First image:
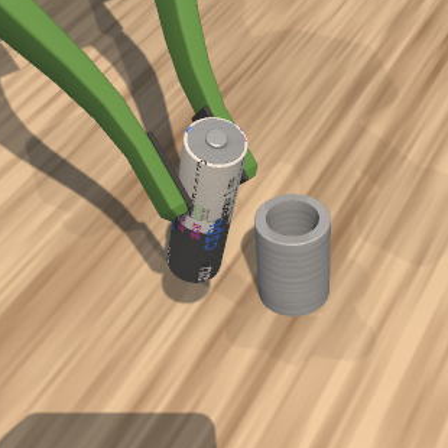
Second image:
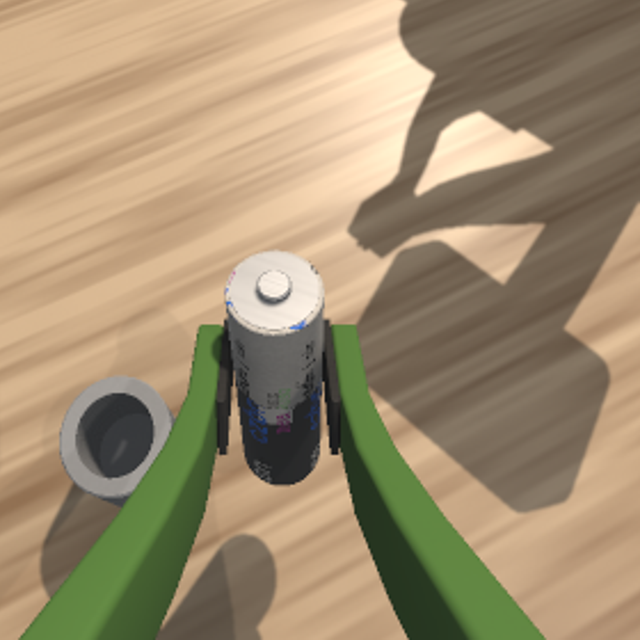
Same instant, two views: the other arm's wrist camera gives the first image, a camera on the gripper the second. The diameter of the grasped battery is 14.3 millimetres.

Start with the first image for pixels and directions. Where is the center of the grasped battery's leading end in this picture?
(194, 260)
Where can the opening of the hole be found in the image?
(292, 218)
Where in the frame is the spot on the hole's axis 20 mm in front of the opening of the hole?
(291, 162)
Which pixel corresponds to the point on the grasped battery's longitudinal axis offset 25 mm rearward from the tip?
(204, 206)
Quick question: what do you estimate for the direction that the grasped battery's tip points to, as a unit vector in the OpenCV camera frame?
[-0.22, 0.55, 0.81]
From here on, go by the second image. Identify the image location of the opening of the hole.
(114, 434)
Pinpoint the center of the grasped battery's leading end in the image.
(281, 446)
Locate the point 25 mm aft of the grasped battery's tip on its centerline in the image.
(278, 378)
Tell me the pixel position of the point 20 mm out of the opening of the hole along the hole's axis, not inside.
(93, 415)
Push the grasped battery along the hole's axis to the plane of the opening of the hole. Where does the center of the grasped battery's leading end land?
(281, 448)
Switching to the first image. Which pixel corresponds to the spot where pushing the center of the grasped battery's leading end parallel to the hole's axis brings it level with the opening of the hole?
(194, 266)
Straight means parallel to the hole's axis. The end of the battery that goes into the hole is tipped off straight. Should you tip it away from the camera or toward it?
toward
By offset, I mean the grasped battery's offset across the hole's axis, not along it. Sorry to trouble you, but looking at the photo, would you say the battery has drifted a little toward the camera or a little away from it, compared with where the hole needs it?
toward
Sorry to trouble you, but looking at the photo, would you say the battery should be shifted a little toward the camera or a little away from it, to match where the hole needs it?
away
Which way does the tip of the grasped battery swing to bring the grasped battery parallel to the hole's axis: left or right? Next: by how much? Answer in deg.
10° right
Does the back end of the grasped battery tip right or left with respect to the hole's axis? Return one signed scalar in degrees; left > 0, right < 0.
-10
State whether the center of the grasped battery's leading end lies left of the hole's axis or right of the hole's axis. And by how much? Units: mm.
27.6 mm left
